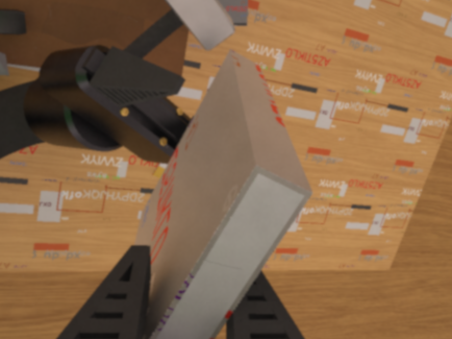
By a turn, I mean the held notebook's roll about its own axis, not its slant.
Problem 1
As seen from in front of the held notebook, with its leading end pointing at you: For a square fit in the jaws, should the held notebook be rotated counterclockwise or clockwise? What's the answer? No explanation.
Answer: clockwise
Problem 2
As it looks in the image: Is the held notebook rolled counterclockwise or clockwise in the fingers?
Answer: clockwise
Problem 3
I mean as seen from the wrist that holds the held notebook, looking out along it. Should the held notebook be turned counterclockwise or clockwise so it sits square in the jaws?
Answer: counterclockwise
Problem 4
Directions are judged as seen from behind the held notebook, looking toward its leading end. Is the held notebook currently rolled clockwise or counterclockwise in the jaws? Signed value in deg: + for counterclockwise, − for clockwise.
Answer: -24.0
